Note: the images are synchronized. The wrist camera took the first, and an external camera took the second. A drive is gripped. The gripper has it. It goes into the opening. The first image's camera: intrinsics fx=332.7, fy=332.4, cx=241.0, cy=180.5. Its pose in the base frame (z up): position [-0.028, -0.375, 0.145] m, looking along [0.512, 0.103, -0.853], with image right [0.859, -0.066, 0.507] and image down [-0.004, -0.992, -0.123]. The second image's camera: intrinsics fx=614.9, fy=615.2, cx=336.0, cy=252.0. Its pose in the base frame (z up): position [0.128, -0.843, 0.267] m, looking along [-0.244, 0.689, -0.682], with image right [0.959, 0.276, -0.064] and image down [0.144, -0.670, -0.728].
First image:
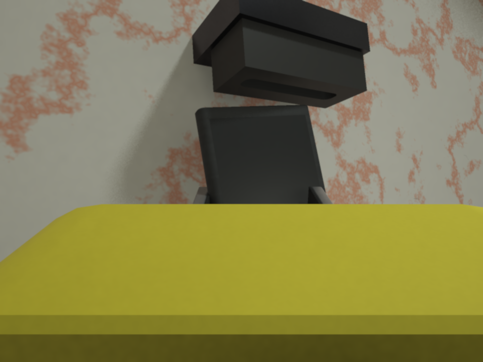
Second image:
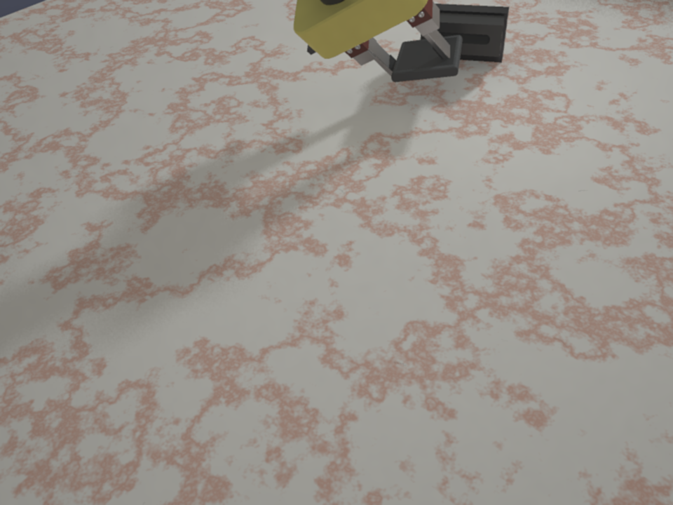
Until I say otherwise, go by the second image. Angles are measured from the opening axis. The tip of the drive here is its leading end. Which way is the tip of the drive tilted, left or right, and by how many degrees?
Left, 3.3 degrees
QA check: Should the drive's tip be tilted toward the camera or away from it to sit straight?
The tip should be tilted 5.3° toward the camera.
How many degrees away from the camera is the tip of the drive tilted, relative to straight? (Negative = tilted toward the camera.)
5.3°
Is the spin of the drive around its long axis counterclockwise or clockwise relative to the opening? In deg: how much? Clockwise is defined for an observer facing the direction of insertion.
8.5 deg counterclockwise
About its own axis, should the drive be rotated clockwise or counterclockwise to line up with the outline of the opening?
clockwise
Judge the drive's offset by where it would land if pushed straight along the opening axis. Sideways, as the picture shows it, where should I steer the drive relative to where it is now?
Further right
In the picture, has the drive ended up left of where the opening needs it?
Yes
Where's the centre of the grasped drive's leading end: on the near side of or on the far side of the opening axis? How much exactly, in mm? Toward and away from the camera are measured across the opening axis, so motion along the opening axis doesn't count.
6 mm to the far side
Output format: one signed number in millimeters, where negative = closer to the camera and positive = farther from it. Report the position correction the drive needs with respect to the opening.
-6
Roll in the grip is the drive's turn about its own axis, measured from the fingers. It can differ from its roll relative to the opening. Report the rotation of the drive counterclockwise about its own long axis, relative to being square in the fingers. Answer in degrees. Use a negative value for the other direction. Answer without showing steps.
-21.8
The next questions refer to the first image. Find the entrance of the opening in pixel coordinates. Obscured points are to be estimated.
(291, 90)
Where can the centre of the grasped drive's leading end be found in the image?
(254, 108)
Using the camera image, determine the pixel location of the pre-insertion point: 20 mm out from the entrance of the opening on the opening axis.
(295, 132)
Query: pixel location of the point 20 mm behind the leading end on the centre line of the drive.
(262, 153)
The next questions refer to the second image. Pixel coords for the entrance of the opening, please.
(458, 38)
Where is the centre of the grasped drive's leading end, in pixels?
(431, 42)
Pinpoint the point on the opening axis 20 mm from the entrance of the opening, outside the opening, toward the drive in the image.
(455, 48)
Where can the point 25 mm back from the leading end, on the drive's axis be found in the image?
(429, 53)
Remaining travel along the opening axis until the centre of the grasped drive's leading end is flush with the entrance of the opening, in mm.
11 mm
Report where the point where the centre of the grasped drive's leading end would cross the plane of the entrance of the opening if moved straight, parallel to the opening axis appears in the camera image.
(433, 36)
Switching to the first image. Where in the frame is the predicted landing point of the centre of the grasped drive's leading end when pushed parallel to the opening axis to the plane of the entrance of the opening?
(252, 83)
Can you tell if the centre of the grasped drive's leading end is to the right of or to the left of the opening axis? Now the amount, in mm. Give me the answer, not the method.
17 mm left
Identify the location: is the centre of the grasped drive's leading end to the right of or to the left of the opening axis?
left
